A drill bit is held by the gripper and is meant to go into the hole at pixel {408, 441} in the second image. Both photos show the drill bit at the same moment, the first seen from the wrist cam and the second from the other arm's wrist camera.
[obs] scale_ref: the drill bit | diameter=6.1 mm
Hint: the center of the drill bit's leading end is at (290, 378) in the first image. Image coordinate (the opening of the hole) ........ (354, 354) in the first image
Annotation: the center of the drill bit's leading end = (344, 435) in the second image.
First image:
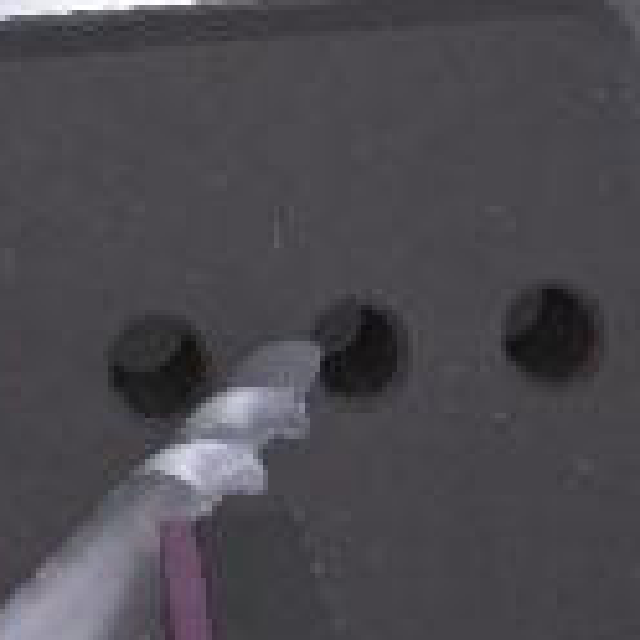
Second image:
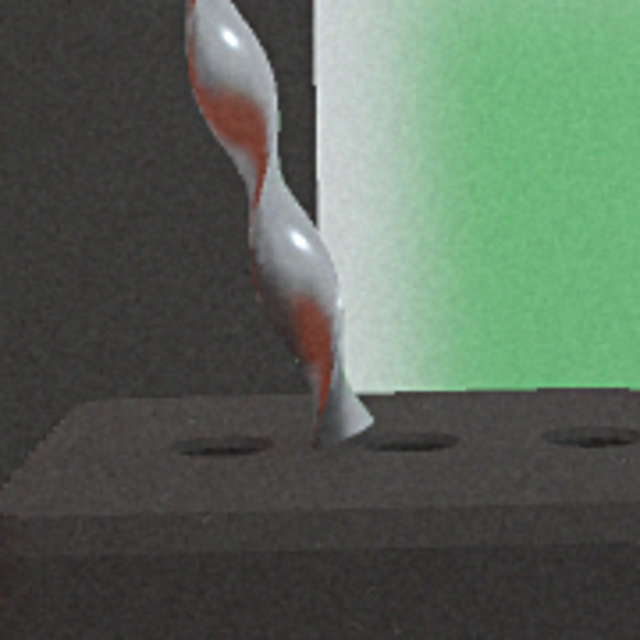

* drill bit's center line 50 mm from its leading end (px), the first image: (116, 580)
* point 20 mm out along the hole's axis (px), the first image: (402, 413)
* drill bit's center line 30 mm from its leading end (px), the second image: (219, 40)
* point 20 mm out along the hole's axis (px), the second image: (401, 164)
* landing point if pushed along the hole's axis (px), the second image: (344, 446)
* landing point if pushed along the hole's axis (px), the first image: (288, 376)
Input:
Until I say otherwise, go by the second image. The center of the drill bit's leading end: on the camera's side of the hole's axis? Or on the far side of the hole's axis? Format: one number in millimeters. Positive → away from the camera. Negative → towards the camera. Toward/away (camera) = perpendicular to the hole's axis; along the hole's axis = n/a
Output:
-1.1
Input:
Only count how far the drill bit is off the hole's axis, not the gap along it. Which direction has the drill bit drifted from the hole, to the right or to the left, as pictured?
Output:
It has drifted to the left.
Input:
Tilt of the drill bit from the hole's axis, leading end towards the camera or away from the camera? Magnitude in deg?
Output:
towards, 0.2°
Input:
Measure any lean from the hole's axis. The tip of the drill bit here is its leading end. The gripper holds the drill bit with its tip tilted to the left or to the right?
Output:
The tip is tilted to the right.
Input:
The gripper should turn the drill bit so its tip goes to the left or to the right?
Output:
So the tip goes to the left.
